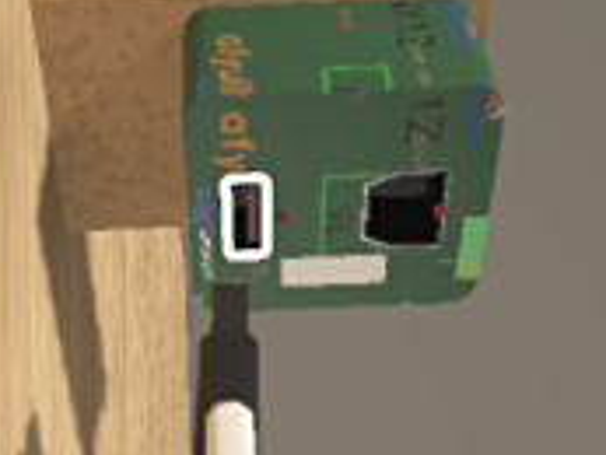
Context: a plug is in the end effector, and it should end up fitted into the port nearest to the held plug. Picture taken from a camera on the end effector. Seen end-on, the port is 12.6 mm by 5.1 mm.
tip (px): [231, 320]
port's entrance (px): [246, 217]
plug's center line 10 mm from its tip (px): [230, 368]
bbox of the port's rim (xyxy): [228, 179, 264, 253]
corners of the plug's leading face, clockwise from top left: [212, 283], [247, 282], [249, 356], [216, 357]
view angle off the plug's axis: 36°
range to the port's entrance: 17.2 cm
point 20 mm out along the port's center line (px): [251, 302]
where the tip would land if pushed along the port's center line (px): [227, 206]
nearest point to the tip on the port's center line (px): [253, 331]

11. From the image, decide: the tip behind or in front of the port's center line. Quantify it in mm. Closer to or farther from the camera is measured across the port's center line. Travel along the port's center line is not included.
2.0 mm in front

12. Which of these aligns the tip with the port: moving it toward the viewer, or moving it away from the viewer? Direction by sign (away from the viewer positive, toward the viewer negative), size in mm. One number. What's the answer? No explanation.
+2.0

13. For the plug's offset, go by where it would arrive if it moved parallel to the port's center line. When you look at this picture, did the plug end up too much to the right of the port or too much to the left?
left

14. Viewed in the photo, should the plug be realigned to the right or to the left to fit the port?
Right
